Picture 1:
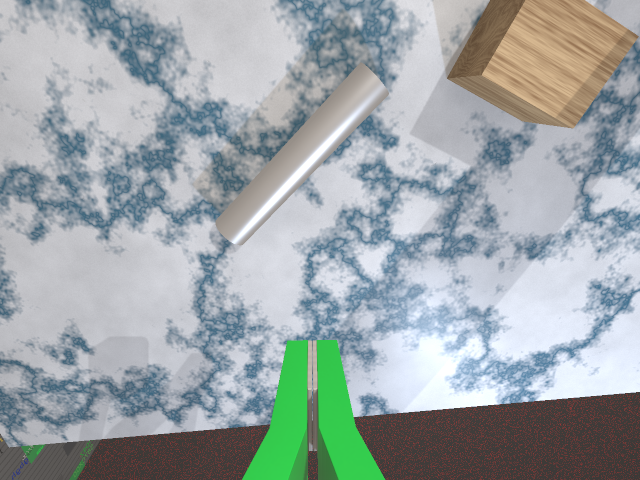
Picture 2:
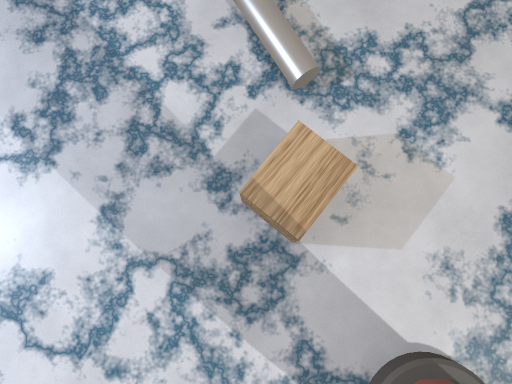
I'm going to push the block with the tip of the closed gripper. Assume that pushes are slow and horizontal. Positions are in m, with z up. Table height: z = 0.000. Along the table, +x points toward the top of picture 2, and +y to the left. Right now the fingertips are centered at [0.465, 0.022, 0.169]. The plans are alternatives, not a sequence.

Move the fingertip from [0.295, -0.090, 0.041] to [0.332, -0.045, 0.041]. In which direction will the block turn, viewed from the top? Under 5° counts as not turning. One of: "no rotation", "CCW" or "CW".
CCW

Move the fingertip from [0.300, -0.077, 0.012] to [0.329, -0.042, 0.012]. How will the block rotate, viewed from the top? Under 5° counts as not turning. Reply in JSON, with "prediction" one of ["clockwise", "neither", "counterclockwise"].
{"prediction": "counterclockwise"}

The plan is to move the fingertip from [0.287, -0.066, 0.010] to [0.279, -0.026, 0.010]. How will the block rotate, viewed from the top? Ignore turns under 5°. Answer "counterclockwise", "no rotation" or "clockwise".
clockwise

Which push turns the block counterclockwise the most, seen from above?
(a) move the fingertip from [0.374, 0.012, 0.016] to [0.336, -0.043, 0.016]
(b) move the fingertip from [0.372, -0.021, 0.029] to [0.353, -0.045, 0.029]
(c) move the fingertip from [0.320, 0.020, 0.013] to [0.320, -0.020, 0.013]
(c)

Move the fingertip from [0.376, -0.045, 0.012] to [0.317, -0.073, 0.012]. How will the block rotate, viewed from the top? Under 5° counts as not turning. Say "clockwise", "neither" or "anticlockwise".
clockwise
